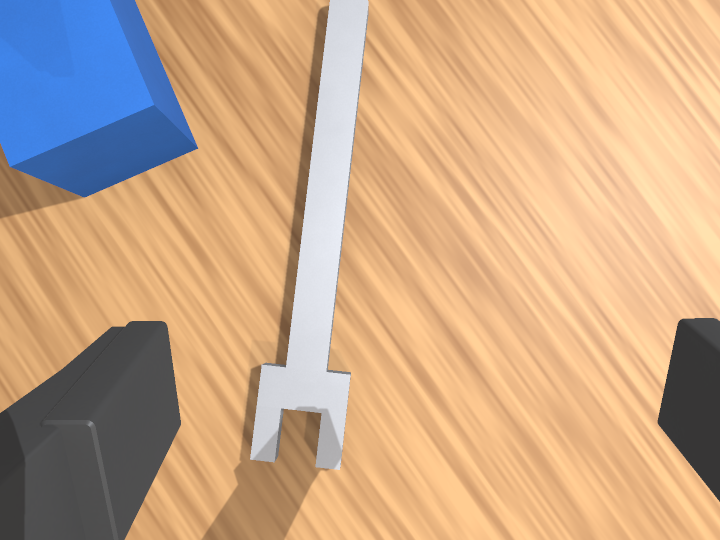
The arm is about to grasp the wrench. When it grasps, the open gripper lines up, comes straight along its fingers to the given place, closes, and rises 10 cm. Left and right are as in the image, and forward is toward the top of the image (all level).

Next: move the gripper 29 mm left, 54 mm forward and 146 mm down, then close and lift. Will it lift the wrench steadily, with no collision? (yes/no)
yes
